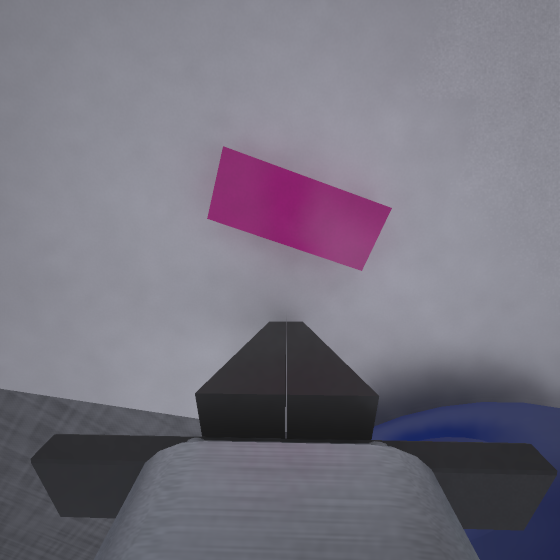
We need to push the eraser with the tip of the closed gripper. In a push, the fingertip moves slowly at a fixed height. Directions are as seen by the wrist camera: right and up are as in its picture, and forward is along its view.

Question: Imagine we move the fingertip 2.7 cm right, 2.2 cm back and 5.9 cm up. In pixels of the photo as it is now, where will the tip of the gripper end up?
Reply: (362, 182)

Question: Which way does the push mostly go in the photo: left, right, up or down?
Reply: up

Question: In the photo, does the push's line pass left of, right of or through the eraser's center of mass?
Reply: Right of it

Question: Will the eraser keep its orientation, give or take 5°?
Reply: No.

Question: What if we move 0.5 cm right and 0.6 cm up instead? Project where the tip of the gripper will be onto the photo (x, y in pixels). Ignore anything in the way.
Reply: (297, 319)
